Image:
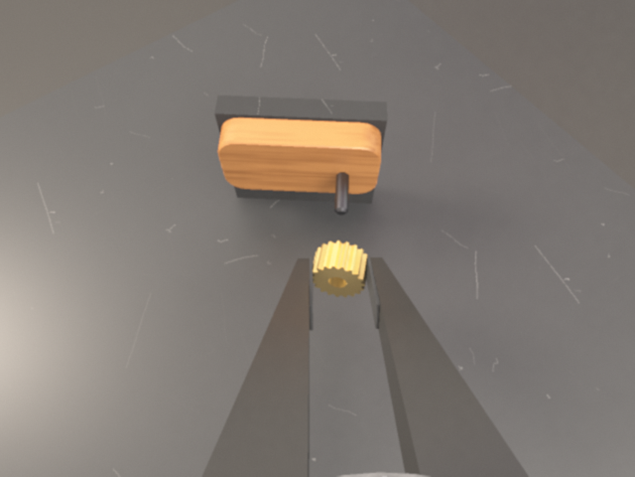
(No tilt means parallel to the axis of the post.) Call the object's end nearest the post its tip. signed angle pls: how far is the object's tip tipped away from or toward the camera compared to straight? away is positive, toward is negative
+11°
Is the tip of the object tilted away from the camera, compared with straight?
Yes
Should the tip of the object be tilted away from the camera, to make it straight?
No
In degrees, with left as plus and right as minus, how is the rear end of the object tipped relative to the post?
+8°
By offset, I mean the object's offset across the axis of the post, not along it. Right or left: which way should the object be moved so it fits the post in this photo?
left
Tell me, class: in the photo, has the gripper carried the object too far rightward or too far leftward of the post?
It has carried it too far rightward.
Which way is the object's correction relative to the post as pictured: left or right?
Left
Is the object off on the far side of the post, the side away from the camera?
No
